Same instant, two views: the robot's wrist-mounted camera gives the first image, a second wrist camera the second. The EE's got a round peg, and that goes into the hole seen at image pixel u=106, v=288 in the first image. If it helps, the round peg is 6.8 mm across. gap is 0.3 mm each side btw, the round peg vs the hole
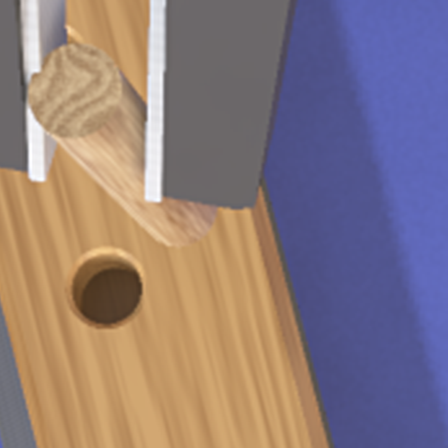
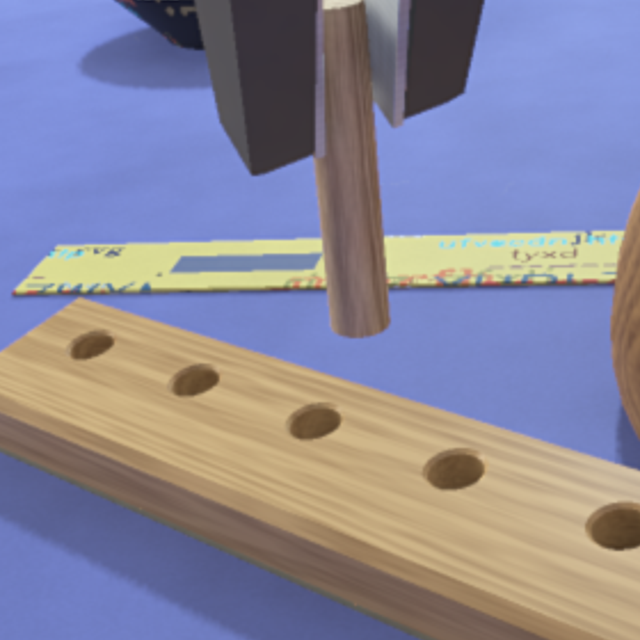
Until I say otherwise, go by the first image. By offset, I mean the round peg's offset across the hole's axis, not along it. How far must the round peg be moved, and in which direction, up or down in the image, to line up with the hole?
2.2 mm down
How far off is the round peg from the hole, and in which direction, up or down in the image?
2.2 mm up
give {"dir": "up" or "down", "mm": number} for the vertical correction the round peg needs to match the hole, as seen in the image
{"dir": "down", "mm": 2.2}
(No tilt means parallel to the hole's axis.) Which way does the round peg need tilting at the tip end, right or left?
Left
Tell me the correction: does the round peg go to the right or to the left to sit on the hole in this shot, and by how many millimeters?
To the left, 9.5 millimeters
